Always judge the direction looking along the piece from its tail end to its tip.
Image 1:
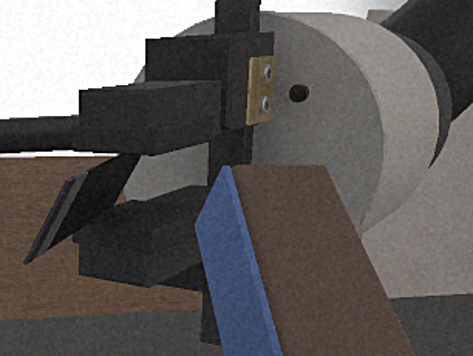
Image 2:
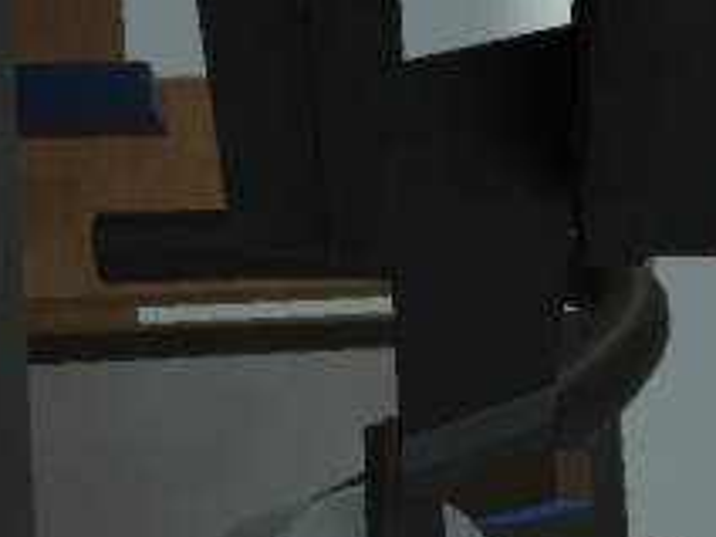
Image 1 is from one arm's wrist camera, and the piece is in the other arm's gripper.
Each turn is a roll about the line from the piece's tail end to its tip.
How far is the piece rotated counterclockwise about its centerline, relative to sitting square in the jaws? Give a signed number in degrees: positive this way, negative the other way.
29
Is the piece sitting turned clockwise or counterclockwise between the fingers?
counterclockwise
